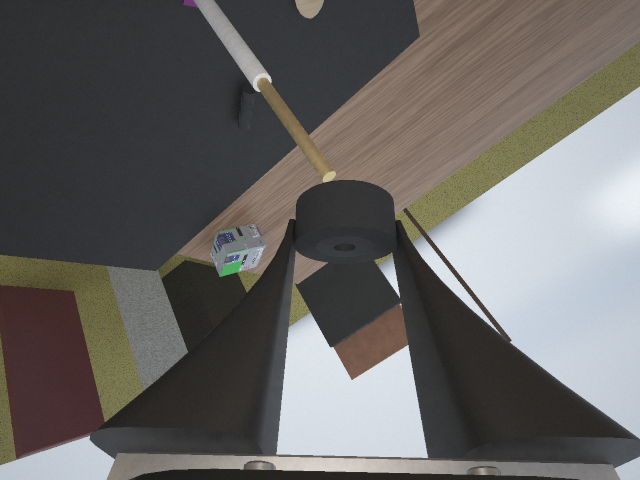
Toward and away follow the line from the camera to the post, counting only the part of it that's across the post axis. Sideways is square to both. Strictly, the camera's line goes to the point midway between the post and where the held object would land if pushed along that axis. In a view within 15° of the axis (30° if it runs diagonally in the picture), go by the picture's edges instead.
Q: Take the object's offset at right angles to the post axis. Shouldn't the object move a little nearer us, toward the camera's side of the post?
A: No
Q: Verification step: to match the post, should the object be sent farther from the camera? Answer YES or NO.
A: YES
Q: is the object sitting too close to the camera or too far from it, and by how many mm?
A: too close to the camera, 10.1 mm
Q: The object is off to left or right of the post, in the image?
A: Left
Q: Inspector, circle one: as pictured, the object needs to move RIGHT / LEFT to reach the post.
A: Right
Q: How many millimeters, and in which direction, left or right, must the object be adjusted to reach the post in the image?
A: 1.6 mm, right
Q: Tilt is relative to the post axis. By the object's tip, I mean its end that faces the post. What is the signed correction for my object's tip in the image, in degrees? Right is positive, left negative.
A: -30°
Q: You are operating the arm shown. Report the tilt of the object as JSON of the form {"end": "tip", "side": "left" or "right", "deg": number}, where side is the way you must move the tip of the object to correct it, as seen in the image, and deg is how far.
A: {"end": "tip", "side": "left", "deg": 30}
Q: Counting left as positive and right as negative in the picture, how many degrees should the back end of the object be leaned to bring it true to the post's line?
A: -30°
